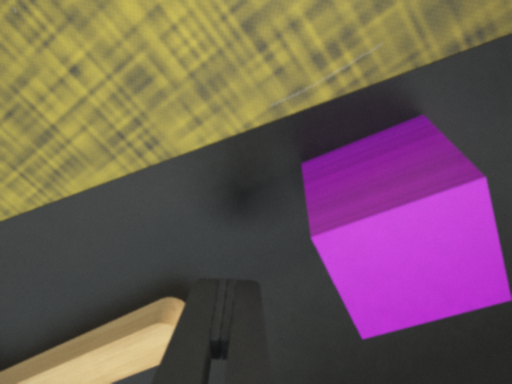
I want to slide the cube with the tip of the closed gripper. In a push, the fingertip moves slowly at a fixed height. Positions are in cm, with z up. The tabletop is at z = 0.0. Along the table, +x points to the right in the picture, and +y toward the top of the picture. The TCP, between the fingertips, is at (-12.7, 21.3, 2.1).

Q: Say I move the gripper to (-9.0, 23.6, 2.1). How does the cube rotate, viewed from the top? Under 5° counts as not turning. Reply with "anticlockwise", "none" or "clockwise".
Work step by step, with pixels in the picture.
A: The push goes from (228, 288) to (369, 224).
In the picture, it goes mostly right.
The center of mass is at (393, 223). Projected to the push's height, it's at (397, 231).
The push's line passes above the center of mass.
Pushing right, above the center of mass, turns it clockwise.
Answer: clockwise
